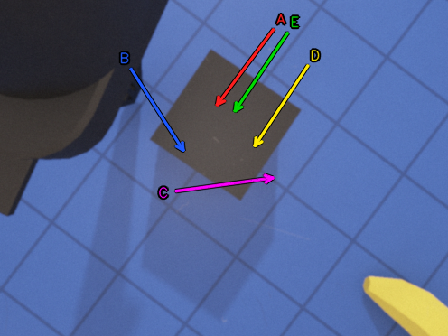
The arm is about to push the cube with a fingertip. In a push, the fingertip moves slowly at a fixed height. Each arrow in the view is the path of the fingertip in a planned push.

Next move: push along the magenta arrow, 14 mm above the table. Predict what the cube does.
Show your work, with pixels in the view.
The push goes from (175, 191) to (272, 177).
In the view, it goes mostly right.
The center of mass is at (222, 128).
The push's line passes below the center of mass.
Pushing right, below the center of mass, turns it counterclockwise.
Answer: It slides, and turns counterclockwise by about 35° (seen from above).
